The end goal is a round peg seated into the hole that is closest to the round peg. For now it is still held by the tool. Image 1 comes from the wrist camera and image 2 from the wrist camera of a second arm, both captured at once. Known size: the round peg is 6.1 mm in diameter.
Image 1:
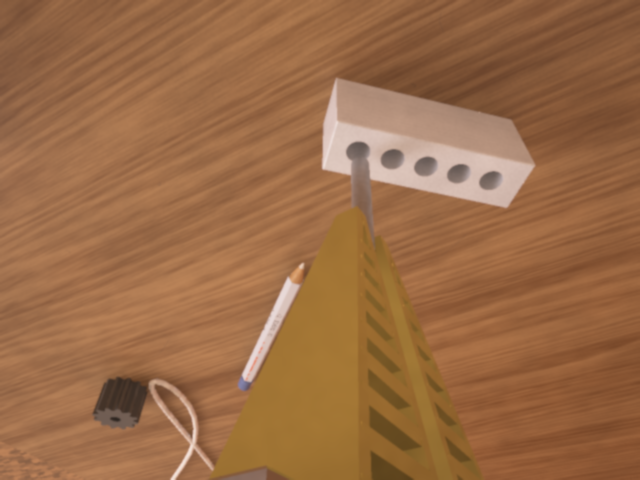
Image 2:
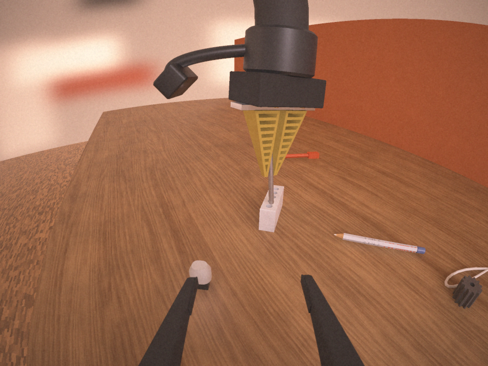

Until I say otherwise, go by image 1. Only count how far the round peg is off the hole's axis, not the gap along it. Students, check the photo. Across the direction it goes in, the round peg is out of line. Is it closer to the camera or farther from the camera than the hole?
Farther

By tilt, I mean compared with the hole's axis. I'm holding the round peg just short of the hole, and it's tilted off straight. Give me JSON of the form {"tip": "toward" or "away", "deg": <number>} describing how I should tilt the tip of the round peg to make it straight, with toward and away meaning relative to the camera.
{"tip": "toward", "deg": 5}

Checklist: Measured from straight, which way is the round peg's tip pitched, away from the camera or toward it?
The tip is pitched 5° away from the camera.
